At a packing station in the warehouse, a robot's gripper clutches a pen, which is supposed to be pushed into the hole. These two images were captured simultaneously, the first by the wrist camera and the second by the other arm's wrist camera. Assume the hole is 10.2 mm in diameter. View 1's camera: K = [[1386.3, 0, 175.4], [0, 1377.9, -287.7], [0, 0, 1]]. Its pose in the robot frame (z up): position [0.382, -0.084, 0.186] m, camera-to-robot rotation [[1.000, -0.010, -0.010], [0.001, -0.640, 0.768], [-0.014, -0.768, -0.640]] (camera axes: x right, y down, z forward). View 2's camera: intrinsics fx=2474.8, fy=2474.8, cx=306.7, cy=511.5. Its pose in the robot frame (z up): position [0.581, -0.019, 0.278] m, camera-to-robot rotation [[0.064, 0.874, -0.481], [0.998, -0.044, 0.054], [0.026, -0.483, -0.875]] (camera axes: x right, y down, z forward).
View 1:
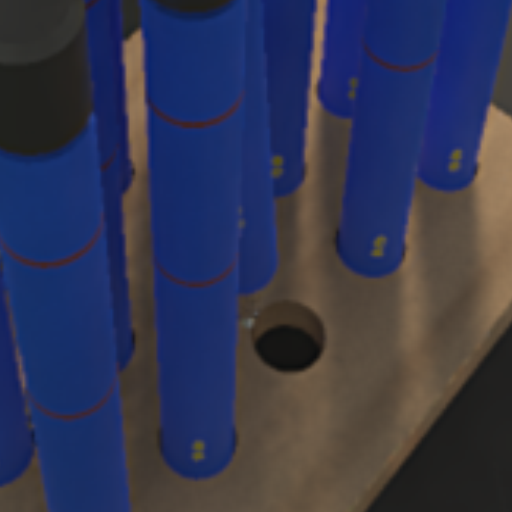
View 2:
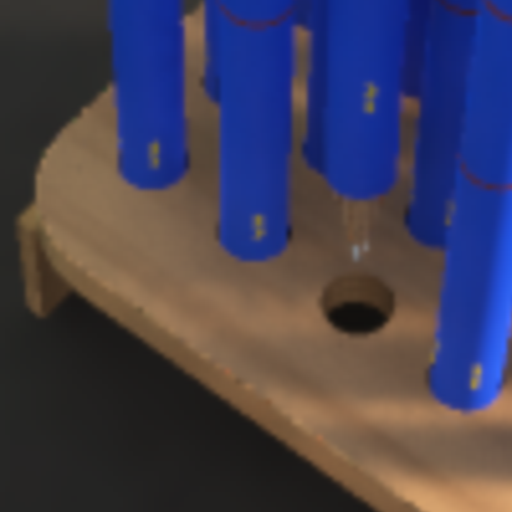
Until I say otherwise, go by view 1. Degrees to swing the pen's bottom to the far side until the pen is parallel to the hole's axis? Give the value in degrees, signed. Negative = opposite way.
-1

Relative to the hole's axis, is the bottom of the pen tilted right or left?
Right

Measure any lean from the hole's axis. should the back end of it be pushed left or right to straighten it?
right
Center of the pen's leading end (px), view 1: [247, 325]
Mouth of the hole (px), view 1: [288, 336]
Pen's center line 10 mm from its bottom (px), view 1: [244, 289]
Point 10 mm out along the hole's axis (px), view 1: [291, 300]
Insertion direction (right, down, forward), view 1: [0.01, 0.77, 0.64]
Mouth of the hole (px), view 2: [358, 303]
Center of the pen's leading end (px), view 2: [358, 258]
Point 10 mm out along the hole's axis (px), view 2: [361, 261]
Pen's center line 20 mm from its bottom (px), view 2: [361, 161]
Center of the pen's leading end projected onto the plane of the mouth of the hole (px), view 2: [357, 269]
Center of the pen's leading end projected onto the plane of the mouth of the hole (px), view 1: [247, 334]
